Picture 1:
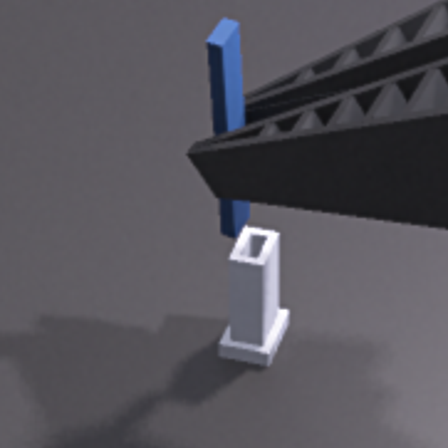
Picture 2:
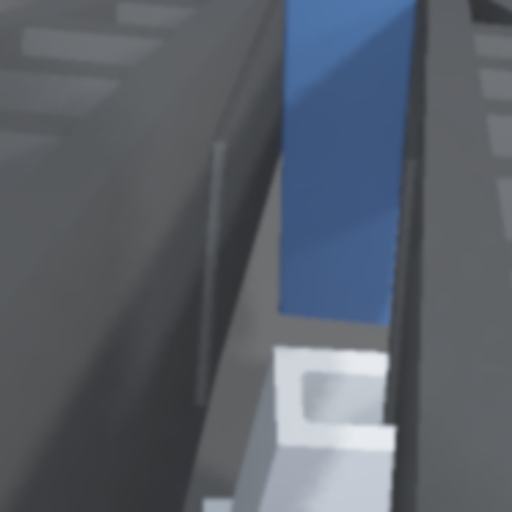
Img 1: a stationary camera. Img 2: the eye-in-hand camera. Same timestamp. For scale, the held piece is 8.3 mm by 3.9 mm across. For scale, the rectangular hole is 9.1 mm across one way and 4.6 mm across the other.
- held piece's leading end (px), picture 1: (235, 225)
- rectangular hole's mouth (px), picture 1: (254, 245)
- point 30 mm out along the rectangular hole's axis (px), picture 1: (253, 141)
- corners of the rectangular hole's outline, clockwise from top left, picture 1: (250, 232), (268, 236), (257, 258), (239, 255)
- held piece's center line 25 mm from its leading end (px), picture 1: (230, 147)
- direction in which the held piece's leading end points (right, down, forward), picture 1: [0.01, 0.68, 0.73]
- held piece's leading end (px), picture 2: (335, 298)
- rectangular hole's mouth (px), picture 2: (359, 399)
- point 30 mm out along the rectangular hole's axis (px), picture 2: (446, 137)
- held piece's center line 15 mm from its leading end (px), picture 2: (342, 167)
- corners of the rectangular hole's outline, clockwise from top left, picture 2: (300, 370), (414, 377), (420, 429), (302, 422)
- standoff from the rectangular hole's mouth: 7.5 mm
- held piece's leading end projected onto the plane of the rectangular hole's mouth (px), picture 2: (318, 358)
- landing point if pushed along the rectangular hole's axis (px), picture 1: (236, 250)
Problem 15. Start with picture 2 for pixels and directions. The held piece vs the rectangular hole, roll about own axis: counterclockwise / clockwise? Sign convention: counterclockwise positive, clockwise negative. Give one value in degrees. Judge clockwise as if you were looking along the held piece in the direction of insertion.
-9
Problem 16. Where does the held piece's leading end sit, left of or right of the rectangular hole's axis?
left
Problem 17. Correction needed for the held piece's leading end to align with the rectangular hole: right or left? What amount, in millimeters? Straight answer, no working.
4.0 mm right
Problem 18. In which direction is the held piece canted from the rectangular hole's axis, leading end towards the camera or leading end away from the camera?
away
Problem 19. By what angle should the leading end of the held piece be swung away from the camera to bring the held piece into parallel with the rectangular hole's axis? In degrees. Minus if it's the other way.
-3
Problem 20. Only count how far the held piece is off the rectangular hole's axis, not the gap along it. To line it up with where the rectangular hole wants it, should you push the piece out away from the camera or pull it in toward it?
Pull in
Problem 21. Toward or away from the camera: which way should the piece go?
Toward the camera
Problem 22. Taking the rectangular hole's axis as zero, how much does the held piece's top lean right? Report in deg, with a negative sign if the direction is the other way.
-8
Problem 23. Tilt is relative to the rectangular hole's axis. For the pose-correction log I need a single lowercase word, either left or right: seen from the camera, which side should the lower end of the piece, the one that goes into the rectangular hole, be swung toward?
left
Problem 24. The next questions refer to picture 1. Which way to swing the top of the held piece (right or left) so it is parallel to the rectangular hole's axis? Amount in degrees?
2° right
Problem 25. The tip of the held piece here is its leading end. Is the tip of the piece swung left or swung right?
It's swung right.
